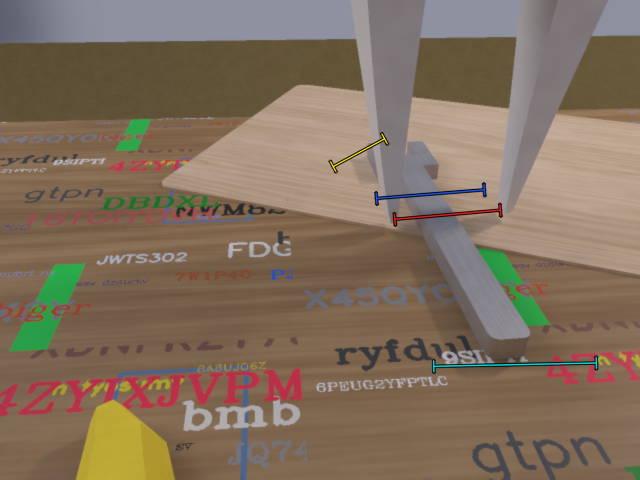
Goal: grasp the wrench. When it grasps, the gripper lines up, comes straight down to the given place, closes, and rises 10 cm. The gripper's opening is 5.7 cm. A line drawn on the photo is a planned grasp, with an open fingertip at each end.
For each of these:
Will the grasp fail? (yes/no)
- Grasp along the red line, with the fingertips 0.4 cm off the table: no
